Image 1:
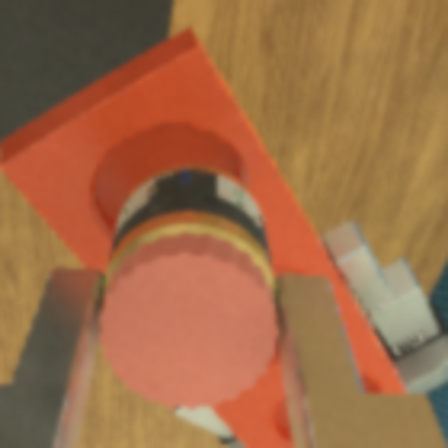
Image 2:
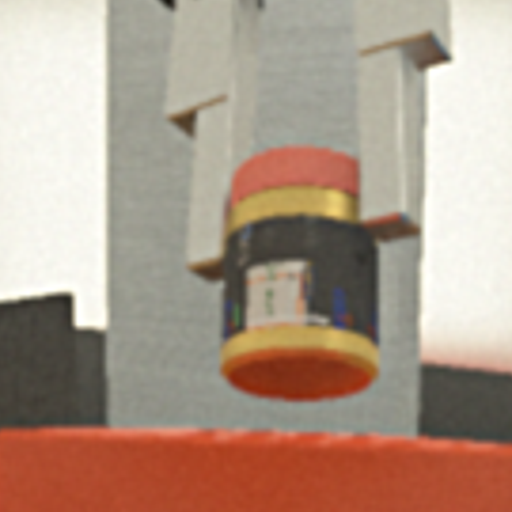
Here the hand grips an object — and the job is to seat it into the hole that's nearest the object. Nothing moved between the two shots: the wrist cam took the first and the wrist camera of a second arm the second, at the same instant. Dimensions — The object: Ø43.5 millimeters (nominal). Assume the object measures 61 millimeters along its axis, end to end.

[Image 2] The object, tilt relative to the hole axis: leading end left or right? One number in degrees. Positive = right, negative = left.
1
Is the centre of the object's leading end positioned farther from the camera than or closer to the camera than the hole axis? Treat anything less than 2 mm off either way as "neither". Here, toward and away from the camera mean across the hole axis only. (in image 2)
Closer
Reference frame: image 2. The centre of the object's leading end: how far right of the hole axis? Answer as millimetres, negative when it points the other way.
1.8
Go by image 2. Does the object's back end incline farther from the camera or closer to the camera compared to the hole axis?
Farther
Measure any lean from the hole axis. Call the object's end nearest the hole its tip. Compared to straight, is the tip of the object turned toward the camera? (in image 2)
Yes
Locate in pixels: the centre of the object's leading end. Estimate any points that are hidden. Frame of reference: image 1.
(191, 231)
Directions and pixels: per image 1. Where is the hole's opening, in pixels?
(169, 194)
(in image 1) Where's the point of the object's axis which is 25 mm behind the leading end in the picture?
(190, 267)
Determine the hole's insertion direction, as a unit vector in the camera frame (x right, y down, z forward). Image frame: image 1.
[-0.17, -0.63, 0.76]
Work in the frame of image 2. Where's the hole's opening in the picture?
(291, 432)
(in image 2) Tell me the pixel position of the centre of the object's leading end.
(299, 380)
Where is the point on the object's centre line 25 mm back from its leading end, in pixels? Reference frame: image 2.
(300, 295)
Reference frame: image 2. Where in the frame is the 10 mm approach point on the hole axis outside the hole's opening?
(292, 396)
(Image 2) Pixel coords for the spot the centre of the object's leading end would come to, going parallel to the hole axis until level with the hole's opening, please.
(297, 432)
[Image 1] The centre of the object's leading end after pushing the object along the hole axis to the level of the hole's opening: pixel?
(184, 205)
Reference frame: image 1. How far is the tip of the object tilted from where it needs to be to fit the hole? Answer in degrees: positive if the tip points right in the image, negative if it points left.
+6°
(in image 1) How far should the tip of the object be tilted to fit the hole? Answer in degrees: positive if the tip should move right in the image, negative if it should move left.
-6°
